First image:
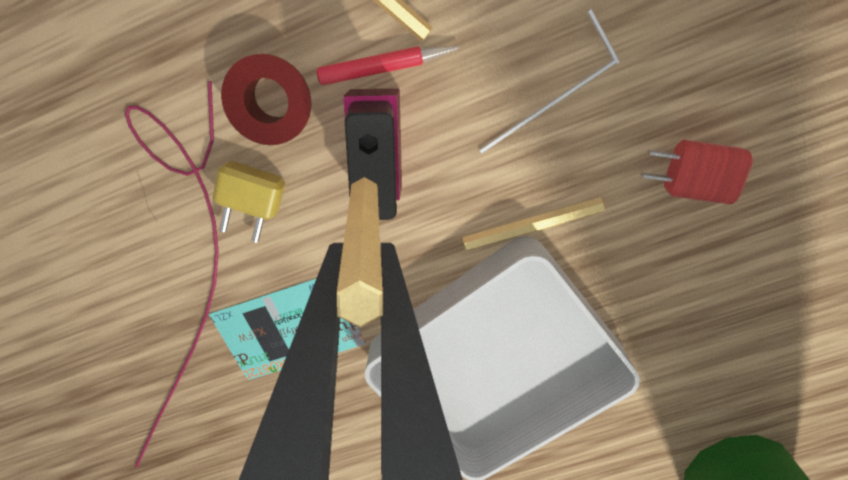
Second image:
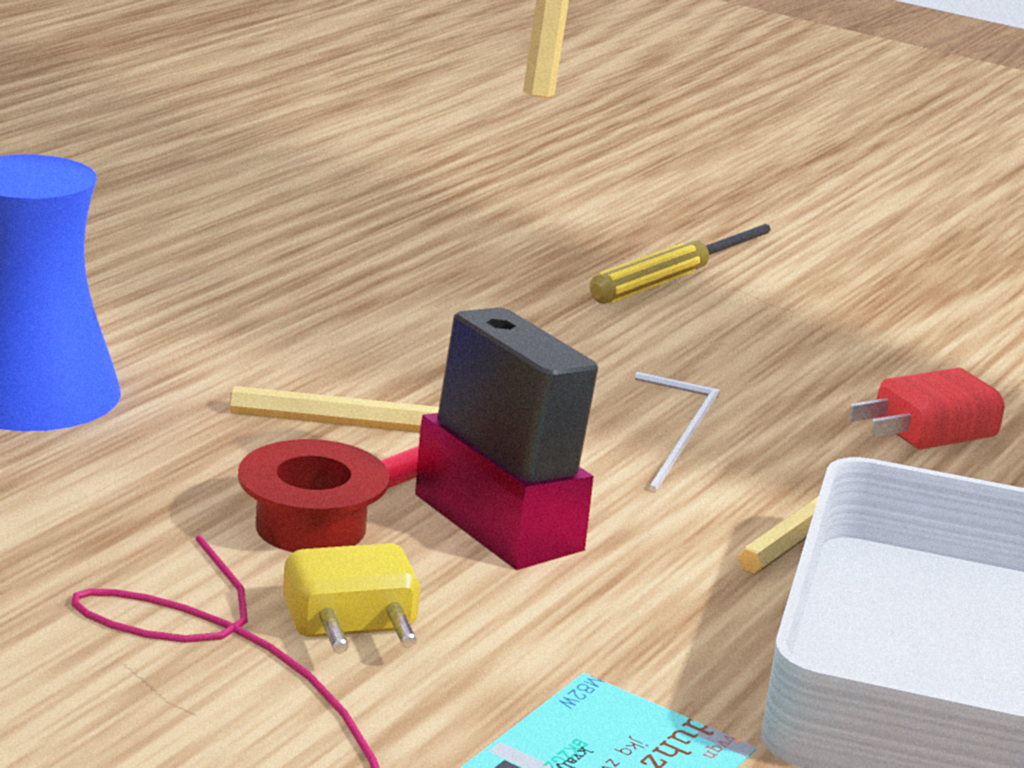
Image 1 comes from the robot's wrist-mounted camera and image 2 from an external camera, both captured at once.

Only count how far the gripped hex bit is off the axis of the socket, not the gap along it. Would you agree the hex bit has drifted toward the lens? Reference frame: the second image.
No

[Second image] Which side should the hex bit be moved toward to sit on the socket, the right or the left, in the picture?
right

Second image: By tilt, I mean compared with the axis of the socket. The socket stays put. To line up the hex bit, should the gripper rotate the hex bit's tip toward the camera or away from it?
Rotate the tip 3° away from the camera.

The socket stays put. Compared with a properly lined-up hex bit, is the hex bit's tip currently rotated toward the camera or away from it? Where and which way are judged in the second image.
The tip is rotated 3° toward the camera.
